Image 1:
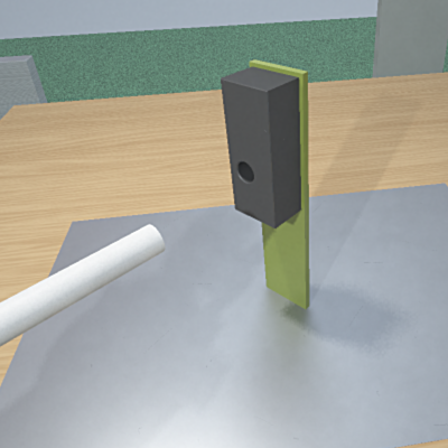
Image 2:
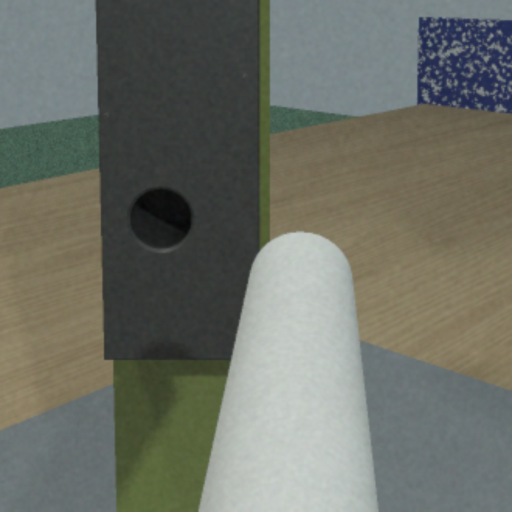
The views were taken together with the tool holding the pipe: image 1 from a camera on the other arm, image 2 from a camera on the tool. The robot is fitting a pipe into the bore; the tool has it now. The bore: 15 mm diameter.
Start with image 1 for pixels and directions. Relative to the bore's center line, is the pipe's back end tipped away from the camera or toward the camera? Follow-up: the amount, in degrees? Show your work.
If it were straight, the pipe would be seen about 67° from end-on
It's seen about 69° from end-on
Its back end leans 69 - 67 = 2° away from the camera, so its leading end points toward the camera
So: away, 2 deg
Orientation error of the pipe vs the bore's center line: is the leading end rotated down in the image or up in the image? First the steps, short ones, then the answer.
Leading end at [155, 238]
50 mm back along its center line: [50, 296]
If it were straight, that would be at [54, 299]
The difference has a component of 4.0 px up in the image
At about 2.47 px/mm, that's 4.0 / 2.47 = 1.6 mm
Its back end leans asin(1.6 / 50) = 2° that way, so its leading end points down in the image
So: down
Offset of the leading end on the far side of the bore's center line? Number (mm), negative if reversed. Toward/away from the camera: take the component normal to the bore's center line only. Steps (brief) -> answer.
Image 1: leading end at [155, 238], bore at [245, 172]
Image 2: leading end at [301, 282], bore at [160, 219]
Let g be the gap along the axis, d the offset away from image 1's camera, and s the offset downward in image 1
s ≈ 6.3 mm
In image 1 it looks 52.3 mm out along the axis: 0.8 g + 0.6 d - 0.01 s = 52.3
In image 2 it looks 0.8 mm out along the axis: 0.29 g + 0.84 d + 0.46 s = 0.8
Solving: g = 90.9 mm, d = -33.9 mm
So: -33.9
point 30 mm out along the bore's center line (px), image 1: [211, 192]
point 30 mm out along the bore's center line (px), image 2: [144, 258]
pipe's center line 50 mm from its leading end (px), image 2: [291, 473]
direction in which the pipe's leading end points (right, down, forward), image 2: [0.06, -0.14, 0.99]
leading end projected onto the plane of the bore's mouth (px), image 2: [285, 154]
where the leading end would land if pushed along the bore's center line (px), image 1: [279, 164]
